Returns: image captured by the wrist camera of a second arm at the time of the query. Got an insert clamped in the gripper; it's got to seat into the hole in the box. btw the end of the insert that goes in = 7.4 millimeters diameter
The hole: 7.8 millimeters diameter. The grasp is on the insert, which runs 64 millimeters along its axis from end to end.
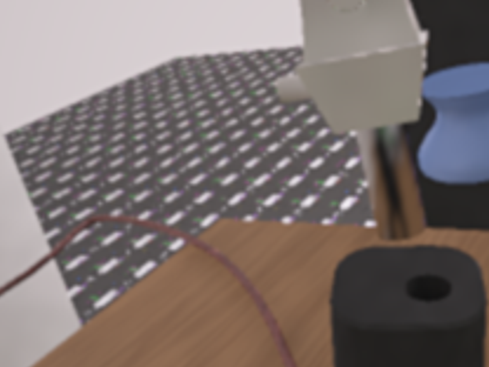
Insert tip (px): x=402, y=231
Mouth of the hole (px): x=428, y=287
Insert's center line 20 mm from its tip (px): x=375, y=101
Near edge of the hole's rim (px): x=428, y=301
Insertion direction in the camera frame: [0.02, 0.93, 0.37]
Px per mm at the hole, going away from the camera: 3.5
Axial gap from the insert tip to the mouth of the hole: 12.3 mm
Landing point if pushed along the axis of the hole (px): x=403, y=302
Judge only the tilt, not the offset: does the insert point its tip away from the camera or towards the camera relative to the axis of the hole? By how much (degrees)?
Towards, 8°
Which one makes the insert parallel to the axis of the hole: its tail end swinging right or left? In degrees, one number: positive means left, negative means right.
-10
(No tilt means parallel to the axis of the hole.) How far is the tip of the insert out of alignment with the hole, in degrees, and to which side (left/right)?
10 degrees, right
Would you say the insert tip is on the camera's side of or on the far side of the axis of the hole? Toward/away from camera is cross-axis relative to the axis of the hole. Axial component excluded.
Camera's side
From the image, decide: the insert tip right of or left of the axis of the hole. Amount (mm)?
Left, 3.9 mm
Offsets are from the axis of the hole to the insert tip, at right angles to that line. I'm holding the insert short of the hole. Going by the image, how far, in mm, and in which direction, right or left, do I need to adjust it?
3.9 mm, right
